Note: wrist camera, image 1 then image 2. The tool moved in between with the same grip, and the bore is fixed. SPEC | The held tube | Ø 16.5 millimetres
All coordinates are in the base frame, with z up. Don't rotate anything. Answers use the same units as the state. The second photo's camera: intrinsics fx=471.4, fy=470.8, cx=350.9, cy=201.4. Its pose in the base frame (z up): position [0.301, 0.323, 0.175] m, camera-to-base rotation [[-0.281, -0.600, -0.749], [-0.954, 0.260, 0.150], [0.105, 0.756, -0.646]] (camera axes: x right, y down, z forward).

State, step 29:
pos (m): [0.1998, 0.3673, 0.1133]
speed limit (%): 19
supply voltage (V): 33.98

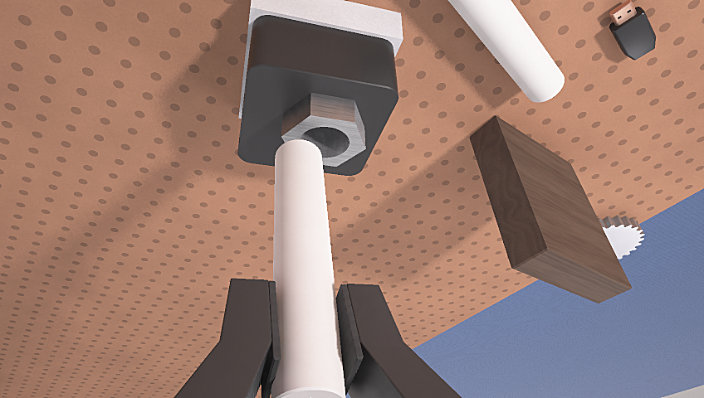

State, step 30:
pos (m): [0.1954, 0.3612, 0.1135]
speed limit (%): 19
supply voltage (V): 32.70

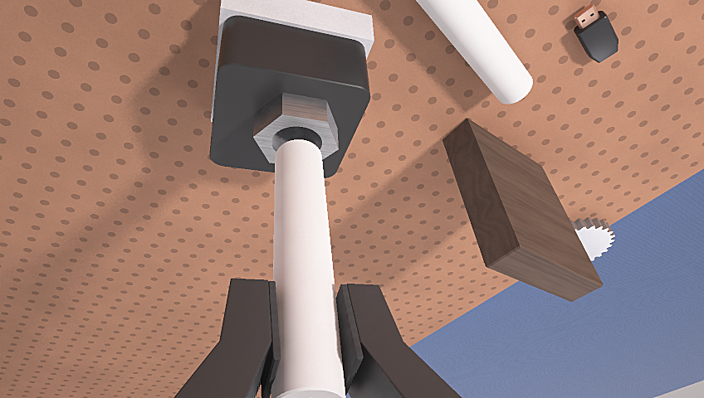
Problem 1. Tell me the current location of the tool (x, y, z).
[0.1954, 0.3612, 0.1135]

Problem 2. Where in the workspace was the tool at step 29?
[0.1998, 0.3673, 0.1133]

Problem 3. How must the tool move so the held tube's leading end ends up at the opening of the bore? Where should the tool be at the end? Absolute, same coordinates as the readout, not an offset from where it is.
[0.1958, 0.3614, 0.1059]
